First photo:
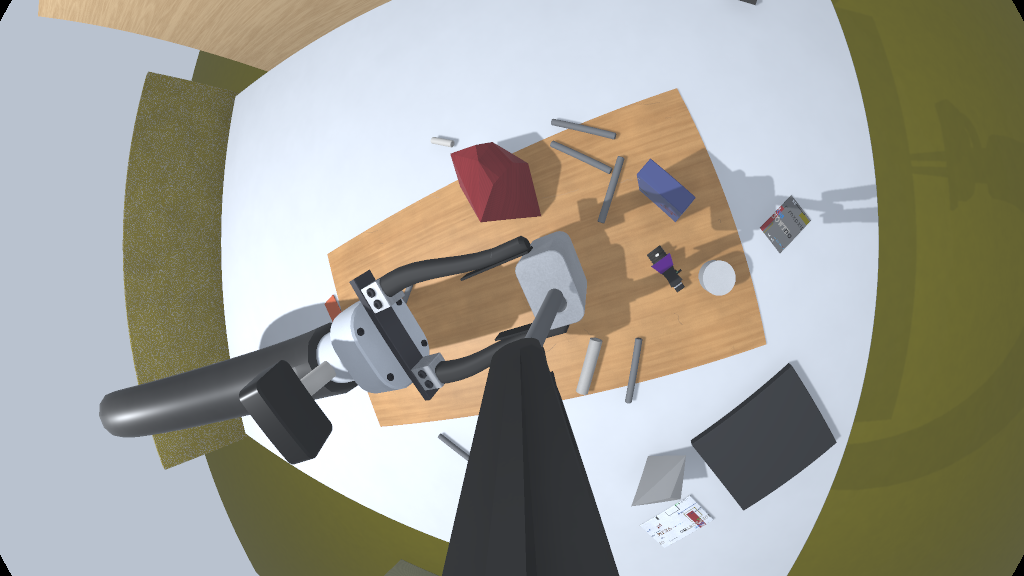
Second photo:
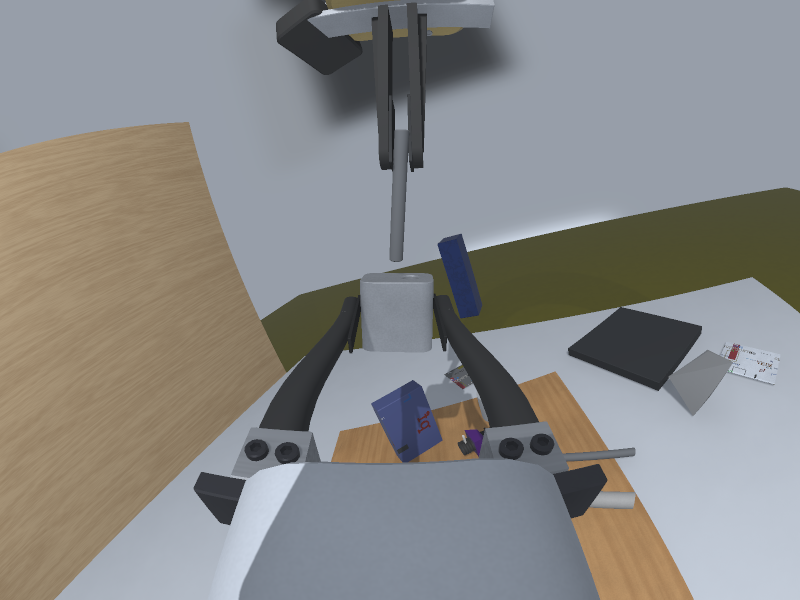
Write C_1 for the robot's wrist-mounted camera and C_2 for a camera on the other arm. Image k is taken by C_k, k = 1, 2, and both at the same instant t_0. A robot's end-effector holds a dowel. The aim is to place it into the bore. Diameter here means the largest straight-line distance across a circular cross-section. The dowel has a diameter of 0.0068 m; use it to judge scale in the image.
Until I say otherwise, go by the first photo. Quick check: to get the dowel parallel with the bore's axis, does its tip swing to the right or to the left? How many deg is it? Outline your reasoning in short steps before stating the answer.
Tip at (555, 295)
20 mm back along its center line: (543, 321)
If it were straight, that would be at (549, 317)
The difference has a component of 4.6 px to the left
At about 2.74 px/mm, that's 4.6 / 2.74 = 1.7 mm
Its tail end leans asin(1.7 / 20) = 5° that way, so its tip points to the right
So: left, 5°
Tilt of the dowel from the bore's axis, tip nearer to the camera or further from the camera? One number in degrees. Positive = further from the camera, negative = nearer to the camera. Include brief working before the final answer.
If it were straight, the dowel would be seen about 24° from end-on
It's seen about 32° from end-on
Its tail end leans 32 - 24 = 8° further from the camera, so its tip points nearer to the camera
So: -8
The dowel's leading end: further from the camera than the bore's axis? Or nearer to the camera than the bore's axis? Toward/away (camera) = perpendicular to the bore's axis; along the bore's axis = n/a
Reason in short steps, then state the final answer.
The first photo: tip at (555, 295), bore at (557, 304)
The second photo: tip at (396, 260), bore at (410, 277)
Let g be the gap along the axis, d the offset away from the first photo's camera, and s the offset to the right in the first photo
s ≈ -1.6 mm
In the first photo it looks -3.5 mm out along the axis: 0.43 g + 0.9 d + 0.01 s = -3.5
In the second photo it looks 8.5 mm out along the axis: 0.98 g - 0.13 d + 0.17 s = 8.5
Solving: g = 7.9 mm, d = -7.7 mm
So: nearer
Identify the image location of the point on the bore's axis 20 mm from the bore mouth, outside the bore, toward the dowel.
(551, 325)
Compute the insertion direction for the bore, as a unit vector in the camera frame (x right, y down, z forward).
[0.22, -0.38, 0.90]
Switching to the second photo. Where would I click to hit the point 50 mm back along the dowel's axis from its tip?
(400, 158)
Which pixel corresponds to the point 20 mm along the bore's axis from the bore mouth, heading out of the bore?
(410, 236)
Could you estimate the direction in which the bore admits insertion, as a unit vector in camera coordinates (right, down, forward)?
[0.00, 0.96, 0.27]
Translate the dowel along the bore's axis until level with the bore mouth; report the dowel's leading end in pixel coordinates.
(396, 275)
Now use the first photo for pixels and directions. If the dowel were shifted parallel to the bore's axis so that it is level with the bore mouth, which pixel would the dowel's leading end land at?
(557, 287)
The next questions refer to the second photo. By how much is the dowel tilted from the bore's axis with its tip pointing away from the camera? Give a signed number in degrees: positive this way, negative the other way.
8
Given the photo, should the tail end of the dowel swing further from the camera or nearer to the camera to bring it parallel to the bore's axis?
further
